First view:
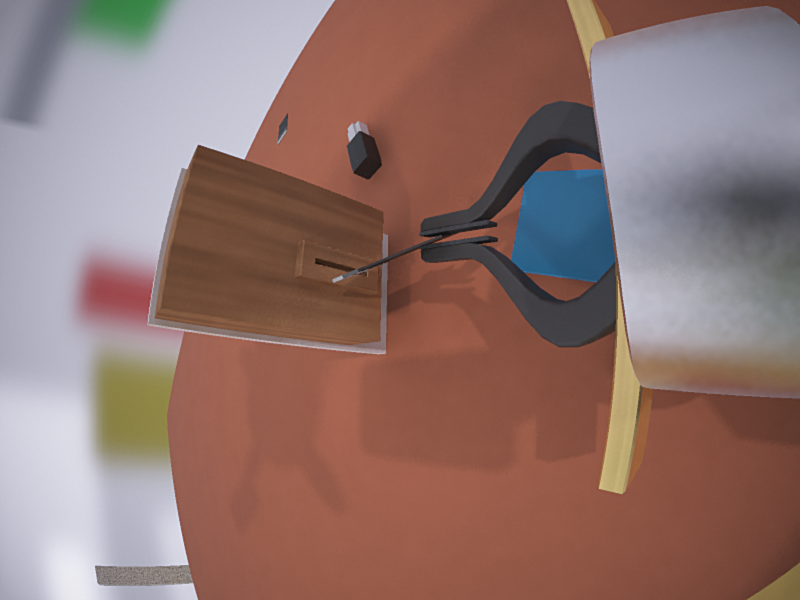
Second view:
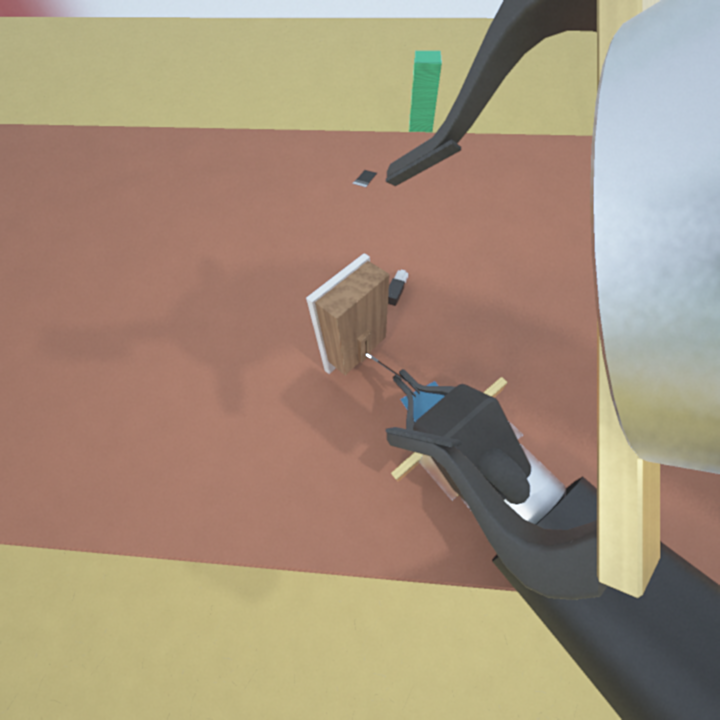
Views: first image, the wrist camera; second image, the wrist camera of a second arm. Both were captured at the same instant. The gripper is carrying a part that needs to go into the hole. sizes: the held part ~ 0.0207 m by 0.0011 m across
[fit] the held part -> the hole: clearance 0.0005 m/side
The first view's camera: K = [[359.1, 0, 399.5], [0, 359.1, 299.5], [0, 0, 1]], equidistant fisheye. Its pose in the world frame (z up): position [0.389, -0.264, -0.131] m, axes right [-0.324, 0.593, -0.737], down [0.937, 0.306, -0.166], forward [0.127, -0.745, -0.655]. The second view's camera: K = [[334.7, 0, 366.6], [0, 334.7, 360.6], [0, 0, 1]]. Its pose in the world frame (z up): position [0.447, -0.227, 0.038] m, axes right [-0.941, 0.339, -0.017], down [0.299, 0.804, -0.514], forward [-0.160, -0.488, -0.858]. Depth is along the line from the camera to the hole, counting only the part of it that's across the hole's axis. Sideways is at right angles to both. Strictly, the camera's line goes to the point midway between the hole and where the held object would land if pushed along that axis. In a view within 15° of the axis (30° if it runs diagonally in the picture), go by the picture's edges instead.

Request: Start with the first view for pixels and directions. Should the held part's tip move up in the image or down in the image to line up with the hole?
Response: Up

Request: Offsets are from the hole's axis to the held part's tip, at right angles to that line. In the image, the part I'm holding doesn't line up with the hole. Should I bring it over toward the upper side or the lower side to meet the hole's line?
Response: upper

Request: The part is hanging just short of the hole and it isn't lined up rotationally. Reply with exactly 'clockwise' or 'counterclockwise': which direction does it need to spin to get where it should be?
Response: clockwise

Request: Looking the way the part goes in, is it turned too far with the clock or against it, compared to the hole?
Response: Against it

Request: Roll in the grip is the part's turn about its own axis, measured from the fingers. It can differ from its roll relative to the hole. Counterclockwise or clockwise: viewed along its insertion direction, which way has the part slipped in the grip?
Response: It has slipped counterclockwise in the grip.

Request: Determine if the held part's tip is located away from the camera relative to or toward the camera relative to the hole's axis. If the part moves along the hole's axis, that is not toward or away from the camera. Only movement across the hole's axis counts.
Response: Toward

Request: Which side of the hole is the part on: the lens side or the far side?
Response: the lens side

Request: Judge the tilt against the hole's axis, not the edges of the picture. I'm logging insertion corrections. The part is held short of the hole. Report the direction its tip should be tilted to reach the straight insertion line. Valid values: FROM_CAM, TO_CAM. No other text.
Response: FROM_CAM

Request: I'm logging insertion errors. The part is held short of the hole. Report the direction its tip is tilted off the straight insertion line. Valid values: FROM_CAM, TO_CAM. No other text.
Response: TO_CAM
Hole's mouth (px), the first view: [342, 267]
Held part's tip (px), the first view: [350, 274]
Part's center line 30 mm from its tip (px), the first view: [429, 242]
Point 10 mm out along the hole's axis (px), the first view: [359, 260]
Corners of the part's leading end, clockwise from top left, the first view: [332, 279], [365, 268], [366, 270], [333, 282]
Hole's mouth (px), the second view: [366, 348]
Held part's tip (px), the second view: [367, 354]
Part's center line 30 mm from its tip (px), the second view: [398, 375]
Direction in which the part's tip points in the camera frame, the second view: [-0.82, -0.56, 0.06]
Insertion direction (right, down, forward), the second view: [-0.74, -0.57, 0.36]
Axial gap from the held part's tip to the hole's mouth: 4.8 mm
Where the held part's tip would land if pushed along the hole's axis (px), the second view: [363, 351]
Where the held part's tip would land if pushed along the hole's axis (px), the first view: [342, 278]
